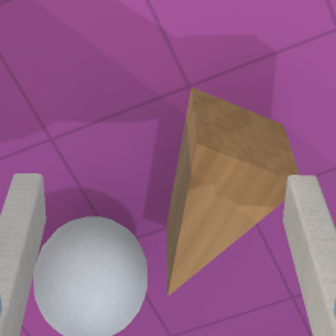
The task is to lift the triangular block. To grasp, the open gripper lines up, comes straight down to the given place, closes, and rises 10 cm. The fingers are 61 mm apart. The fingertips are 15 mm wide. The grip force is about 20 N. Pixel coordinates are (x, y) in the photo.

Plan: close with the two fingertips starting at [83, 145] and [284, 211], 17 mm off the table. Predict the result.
It's held firmly, and lifts cleanly.
